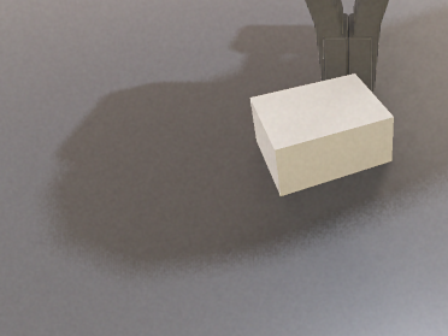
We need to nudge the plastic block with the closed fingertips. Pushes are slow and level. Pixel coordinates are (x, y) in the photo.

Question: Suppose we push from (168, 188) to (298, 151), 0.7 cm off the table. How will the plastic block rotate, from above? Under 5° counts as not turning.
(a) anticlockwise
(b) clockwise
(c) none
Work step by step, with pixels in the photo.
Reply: In the photo, it goes mostly right.
The center of mass is at (321, 129). Projected to the push's height, it's at (321, 134).
The push's line passes below the center of mass.
Pushing right, below the center of mass, turns it counterclockwise.
Answer: a
